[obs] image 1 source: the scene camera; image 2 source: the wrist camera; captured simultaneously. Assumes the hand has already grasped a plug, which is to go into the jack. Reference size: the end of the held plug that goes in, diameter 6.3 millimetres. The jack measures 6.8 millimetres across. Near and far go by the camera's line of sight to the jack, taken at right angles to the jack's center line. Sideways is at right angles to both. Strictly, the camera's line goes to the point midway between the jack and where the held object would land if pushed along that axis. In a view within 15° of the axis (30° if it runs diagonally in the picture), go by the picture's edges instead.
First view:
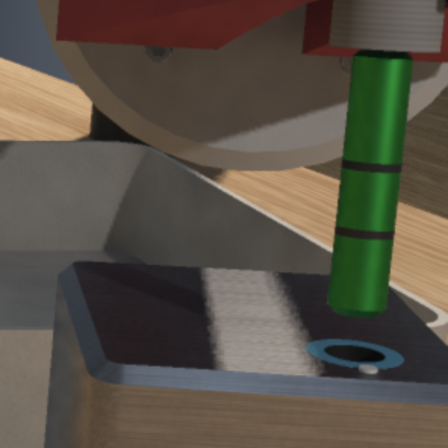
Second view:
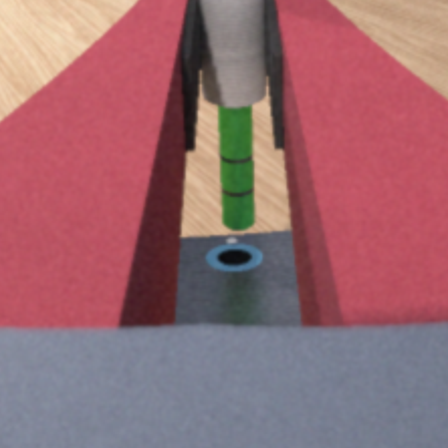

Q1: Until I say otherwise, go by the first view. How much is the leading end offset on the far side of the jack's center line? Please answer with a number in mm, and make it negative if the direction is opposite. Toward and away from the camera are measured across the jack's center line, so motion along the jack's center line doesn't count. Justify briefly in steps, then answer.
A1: The first view: leading end at (355, 313), jack at (354, 353)
The second view: leading end at (238, 225), jack at (234, 257)
Let g be the gap along the axis, d the offset away from the first view's camera, and s the offset to the right in the first view
s ≈ -0.4 mm
In the first view it looks 4.5 mm out along the axis: 0.96 g + 0.28 d = 4.5
In the second view it looks 6.6 mm out along the axis: 0.85 g - 0.52 d + 0.1 s = 6.6
Solving: g = 5.7 mm, d = -3.5 mm
Answer: -3.5

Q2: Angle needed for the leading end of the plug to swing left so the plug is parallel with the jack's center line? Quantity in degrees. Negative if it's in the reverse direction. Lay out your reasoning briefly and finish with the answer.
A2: Leading end at (355, 313)
30 mm back along its center line: (383, 48)
If it were straight, that would be at (388, 50)
The difference has a component of 4.7 px left
At about 9.68 px/mm, that's 4.7 / 9.68 = 0.5 mm
Its rear end leans asin(0.5 / 30) = 1° that way, so its leading end points right
Answer: 1

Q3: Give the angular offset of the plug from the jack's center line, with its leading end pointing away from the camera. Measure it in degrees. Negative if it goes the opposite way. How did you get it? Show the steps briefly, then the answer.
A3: If it were straight, the plug would be seen about 75° from end-on
It's seen about 80° from end-on
Its rear end leans 80 - 75 = 5° farther from the camera, so its leading end points closer to the camera
Answer: -5
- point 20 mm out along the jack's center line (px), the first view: (375, 185)
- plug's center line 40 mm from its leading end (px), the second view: (233, 44)
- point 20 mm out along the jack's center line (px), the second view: (231, 169)
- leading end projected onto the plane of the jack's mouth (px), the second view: (239, 249)
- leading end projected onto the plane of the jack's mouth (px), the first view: (349, 361)
